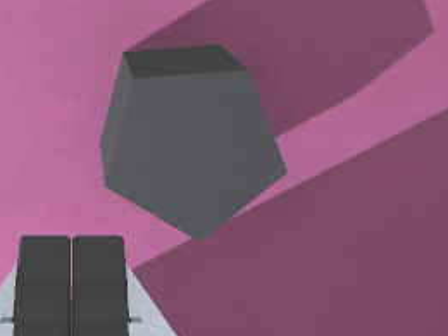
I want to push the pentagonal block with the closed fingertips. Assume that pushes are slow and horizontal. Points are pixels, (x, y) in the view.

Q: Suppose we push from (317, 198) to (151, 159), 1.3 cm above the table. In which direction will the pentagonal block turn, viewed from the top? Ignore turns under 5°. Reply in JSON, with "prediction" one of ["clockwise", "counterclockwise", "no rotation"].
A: {"prediction": "clockwise"}
